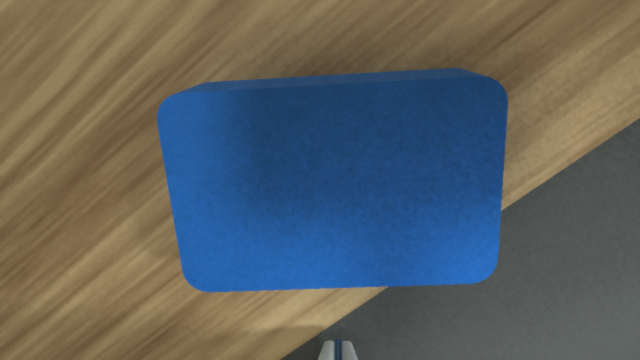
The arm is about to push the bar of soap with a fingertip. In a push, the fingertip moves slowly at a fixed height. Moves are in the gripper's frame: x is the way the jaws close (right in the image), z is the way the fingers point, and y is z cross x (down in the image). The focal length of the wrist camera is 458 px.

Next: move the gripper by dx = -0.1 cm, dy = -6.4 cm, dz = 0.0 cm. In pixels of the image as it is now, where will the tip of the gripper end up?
(332, 165)

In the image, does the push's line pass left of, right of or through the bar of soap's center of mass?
Through it

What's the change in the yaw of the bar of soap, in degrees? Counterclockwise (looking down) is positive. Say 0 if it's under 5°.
0
